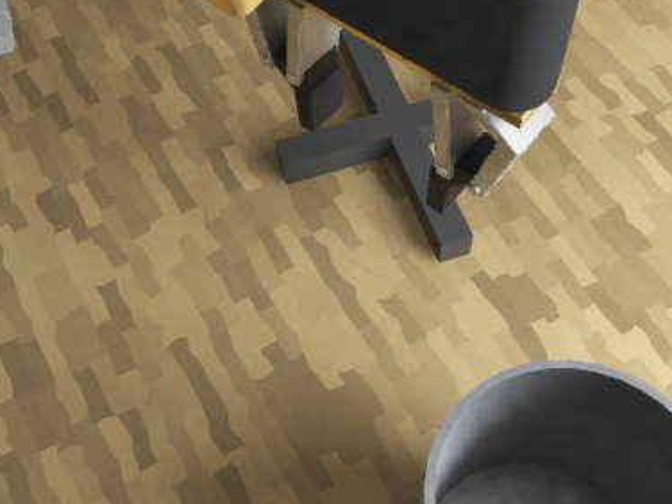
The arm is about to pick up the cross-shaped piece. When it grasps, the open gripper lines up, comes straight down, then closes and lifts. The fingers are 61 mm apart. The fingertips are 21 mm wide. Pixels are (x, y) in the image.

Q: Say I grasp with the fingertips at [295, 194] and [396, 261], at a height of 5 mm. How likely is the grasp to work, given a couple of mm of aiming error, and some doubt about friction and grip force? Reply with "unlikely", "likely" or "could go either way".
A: unlikely
